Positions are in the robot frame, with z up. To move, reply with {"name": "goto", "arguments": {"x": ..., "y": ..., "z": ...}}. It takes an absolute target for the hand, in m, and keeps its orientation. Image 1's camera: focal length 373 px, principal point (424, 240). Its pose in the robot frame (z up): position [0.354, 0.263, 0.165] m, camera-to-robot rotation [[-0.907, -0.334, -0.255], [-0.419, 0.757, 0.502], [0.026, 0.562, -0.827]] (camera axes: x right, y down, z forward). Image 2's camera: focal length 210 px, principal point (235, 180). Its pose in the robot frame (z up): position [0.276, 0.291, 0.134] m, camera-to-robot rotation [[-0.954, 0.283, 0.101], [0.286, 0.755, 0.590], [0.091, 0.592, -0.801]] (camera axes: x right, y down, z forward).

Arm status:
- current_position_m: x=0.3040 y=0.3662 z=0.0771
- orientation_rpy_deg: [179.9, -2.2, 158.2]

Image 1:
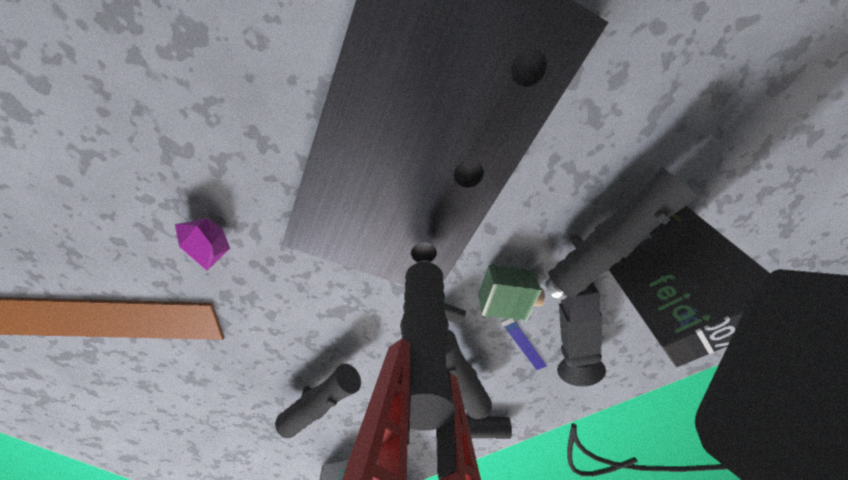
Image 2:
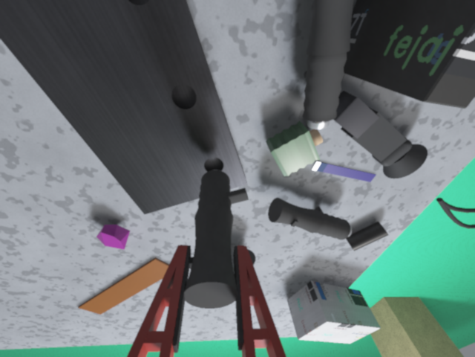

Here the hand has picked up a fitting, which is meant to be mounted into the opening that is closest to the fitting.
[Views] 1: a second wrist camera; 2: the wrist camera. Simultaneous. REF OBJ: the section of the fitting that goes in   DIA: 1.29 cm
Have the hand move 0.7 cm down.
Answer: {"name": "goto", "arguments": {"x": 0.3040, "y": 0.3662, "z": 0.0701}}
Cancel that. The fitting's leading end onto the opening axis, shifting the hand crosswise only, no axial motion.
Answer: {"name": "goto", "arguments": {"x": 0.3047, "y": 0.3647, "z": 0.0771}}
